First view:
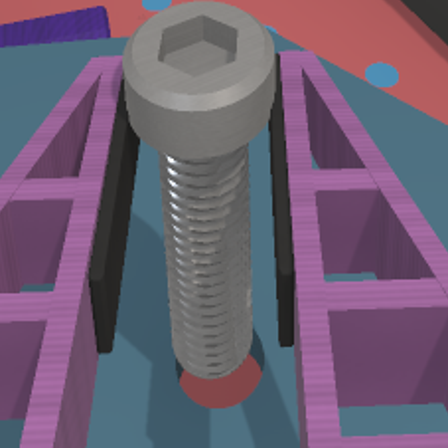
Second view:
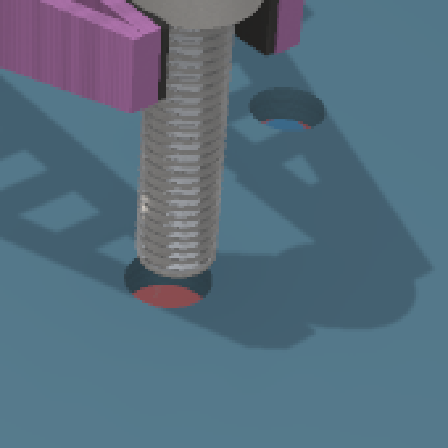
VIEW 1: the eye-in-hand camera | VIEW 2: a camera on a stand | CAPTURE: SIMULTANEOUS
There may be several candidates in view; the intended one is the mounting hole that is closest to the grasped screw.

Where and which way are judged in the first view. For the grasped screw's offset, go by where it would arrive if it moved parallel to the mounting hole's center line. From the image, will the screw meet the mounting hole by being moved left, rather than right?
No

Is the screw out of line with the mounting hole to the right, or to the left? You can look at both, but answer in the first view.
left

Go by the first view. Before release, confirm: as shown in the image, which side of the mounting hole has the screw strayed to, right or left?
Left
